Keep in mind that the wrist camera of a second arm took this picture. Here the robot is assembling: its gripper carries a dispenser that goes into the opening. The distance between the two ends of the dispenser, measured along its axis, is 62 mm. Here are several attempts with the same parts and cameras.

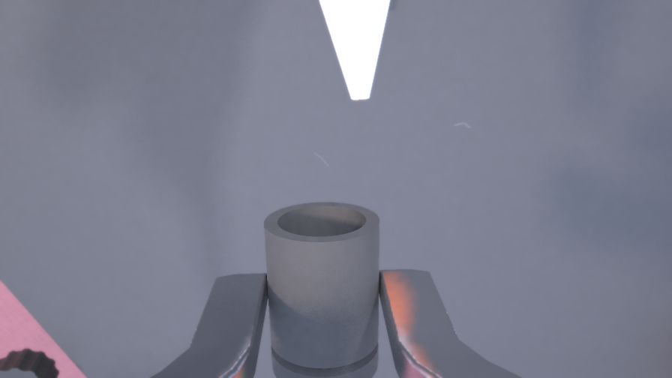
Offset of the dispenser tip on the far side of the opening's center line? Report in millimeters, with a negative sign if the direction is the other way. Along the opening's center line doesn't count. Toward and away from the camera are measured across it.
1.7
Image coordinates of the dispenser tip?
[360, 98]
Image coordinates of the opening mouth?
[321, 219]
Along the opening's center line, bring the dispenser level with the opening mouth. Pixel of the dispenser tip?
[360, 215]

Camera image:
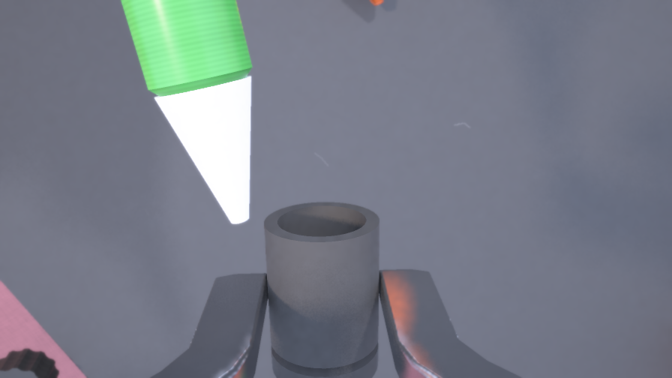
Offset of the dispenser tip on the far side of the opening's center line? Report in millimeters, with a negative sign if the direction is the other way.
-3.7
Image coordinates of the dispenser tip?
[240, 219]
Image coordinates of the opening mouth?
[321, 219]
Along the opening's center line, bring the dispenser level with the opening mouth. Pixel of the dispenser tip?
[241, 234]

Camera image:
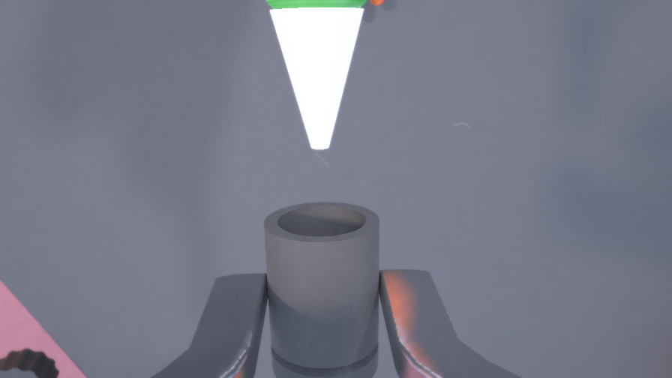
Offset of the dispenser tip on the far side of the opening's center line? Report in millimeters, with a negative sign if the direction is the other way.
0.0
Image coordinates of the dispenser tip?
[320, 147]
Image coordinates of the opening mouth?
[321, 219]
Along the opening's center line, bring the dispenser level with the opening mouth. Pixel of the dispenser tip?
[321, 219]

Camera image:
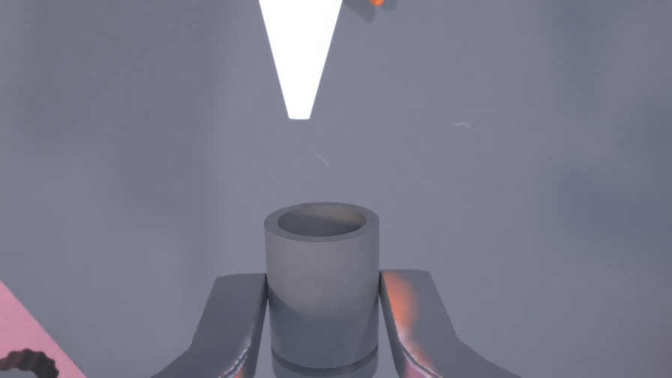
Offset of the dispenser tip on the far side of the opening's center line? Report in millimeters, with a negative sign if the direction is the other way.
-5.7
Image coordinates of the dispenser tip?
[299, 118]
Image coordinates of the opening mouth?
[321, 219]
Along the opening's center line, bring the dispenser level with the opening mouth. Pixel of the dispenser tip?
[303, 235]

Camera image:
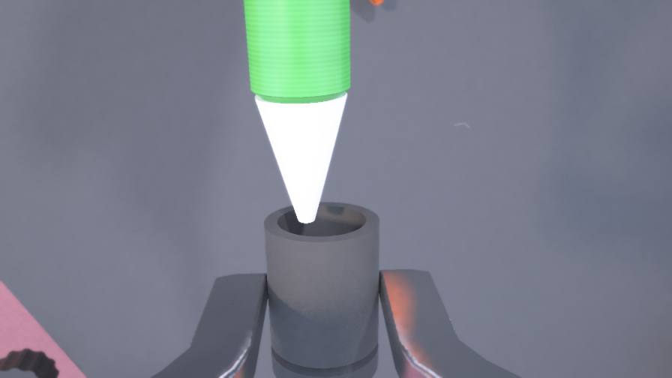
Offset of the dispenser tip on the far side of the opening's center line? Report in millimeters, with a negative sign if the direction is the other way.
-0.3
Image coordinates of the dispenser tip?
[306, 219]
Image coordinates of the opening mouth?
[321, 219]
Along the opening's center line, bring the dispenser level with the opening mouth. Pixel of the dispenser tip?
[306, 221]

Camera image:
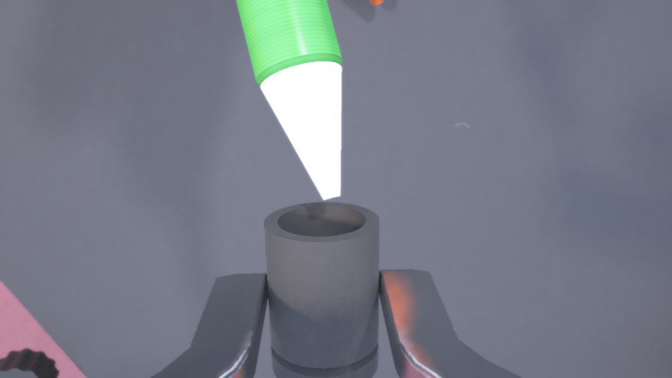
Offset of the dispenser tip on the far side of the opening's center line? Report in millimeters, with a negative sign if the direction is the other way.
-0.2
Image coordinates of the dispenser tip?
[332, 198]
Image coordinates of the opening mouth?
[321, 219]
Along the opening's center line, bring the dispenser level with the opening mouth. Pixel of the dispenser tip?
[332, 220]

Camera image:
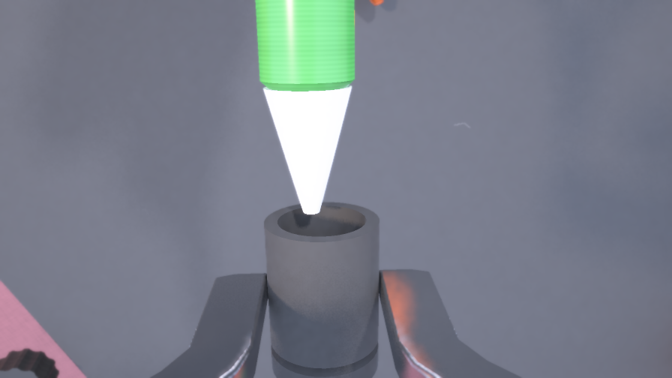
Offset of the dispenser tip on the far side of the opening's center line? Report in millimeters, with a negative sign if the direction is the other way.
1.3
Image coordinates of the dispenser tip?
[311, 211]
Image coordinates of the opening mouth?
[321, 219]
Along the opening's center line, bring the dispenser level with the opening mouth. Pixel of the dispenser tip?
[311, 217]

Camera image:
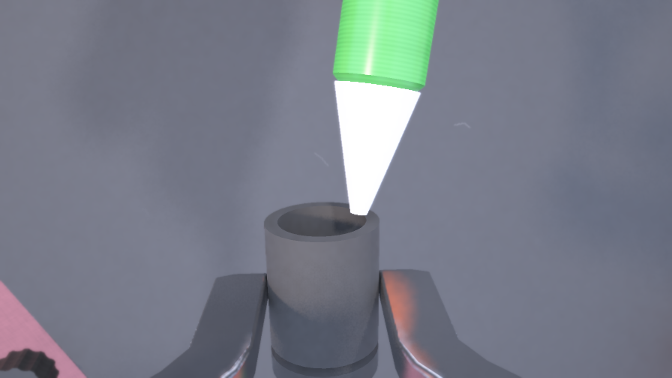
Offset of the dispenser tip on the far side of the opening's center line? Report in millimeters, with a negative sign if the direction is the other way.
0.1
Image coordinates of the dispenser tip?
[358, 213]
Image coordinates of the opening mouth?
[321, 219]
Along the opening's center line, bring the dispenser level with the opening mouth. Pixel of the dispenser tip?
[358, 219]
